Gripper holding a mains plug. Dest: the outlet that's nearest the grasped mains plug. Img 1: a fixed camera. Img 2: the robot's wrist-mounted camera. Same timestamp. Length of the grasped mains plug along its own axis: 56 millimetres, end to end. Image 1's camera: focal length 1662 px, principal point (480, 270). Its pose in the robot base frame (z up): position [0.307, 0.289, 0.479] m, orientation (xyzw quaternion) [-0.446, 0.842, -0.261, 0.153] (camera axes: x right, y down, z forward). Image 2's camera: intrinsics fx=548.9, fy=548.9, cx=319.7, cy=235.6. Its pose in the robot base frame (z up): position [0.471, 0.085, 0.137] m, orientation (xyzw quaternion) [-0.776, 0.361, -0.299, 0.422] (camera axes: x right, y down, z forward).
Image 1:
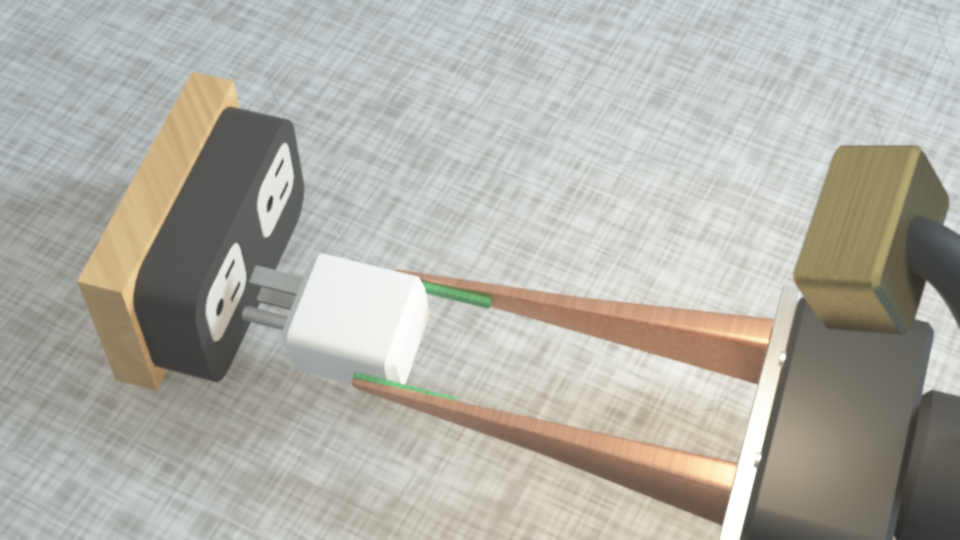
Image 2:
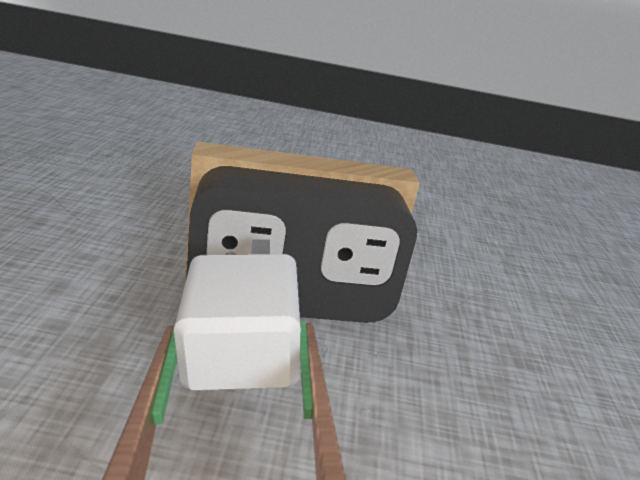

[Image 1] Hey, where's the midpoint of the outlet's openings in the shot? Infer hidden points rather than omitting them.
(226, 292)

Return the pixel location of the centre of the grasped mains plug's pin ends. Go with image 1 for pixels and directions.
(250, 297)

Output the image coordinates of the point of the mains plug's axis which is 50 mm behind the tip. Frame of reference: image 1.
(395, 333)

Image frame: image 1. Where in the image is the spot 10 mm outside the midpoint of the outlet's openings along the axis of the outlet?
(255, 300)

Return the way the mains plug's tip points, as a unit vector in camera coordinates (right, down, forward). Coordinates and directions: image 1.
[-0.95, -0.23, 0.19]

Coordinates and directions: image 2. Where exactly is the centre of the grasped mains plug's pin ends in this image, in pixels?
(247, 256)

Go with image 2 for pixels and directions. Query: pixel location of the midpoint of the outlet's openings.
(245, 244)

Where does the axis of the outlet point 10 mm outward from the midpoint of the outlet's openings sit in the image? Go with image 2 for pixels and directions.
(244, 257)

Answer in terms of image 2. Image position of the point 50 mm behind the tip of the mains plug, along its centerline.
(239, 346)

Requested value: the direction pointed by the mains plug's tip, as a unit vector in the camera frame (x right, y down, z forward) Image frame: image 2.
[-0.07, -0.48, 0.87]

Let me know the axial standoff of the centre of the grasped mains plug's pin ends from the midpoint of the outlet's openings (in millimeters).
7.8 mm

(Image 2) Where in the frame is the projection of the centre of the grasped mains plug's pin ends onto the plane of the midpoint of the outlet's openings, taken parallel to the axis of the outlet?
(248, 245)

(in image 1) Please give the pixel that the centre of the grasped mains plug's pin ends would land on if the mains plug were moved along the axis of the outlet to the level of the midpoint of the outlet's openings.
(228, 291)

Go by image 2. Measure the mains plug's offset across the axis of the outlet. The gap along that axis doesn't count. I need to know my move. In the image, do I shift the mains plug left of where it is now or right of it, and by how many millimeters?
Left of it, 1.0 mm

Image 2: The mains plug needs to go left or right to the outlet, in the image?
Left

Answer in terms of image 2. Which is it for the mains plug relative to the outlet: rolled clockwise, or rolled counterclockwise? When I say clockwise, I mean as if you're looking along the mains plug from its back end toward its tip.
Counterclockwise

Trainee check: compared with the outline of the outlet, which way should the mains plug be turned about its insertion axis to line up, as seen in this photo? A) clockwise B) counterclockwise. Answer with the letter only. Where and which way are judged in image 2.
A
